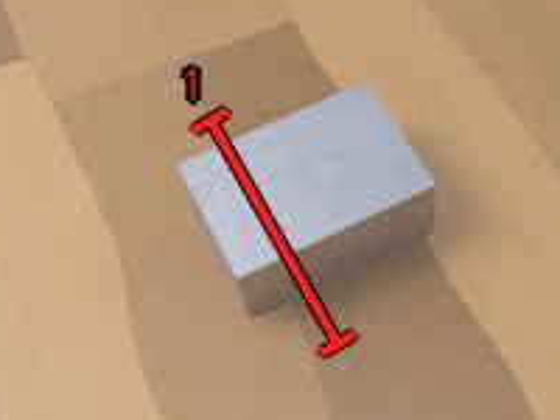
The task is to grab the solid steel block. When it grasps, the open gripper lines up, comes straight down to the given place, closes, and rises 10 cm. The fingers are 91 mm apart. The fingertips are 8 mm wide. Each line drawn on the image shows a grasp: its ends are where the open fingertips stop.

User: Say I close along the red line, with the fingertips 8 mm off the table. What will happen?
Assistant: It's held firmly, and lifts cleanly.
